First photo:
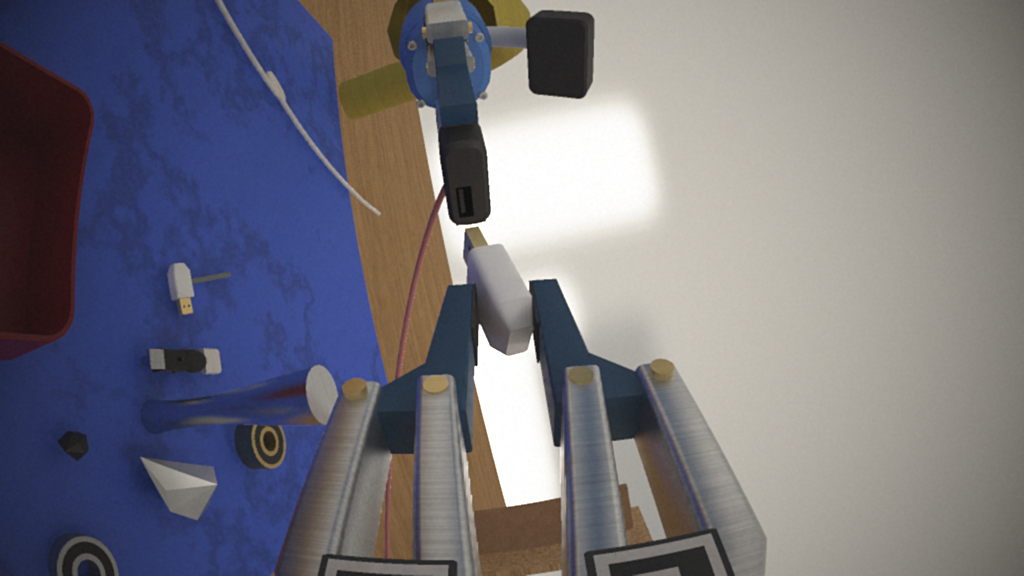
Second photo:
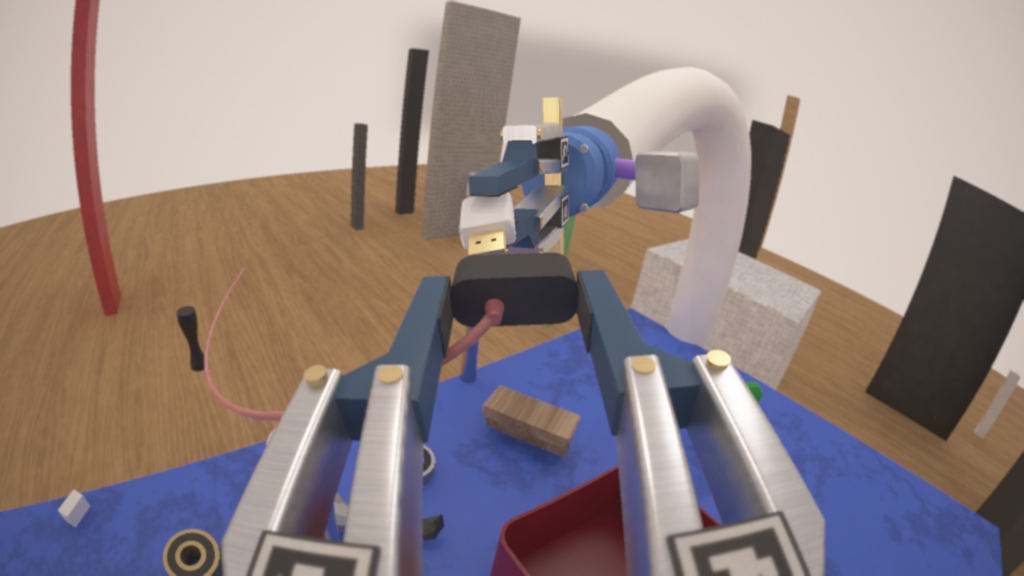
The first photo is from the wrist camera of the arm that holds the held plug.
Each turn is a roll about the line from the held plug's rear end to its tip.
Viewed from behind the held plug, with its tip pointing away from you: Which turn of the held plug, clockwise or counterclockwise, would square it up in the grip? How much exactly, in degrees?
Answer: 9° counterclockwise
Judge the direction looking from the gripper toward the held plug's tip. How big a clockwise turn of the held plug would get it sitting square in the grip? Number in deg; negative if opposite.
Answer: -9
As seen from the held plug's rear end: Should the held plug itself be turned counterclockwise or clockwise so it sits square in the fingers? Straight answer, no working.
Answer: Counterclockwise
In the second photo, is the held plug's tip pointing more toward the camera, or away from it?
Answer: Toward
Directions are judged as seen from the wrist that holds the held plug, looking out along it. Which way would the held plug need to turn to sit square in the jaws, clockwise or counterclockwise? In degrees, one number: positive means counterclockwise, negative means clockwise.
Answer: 9
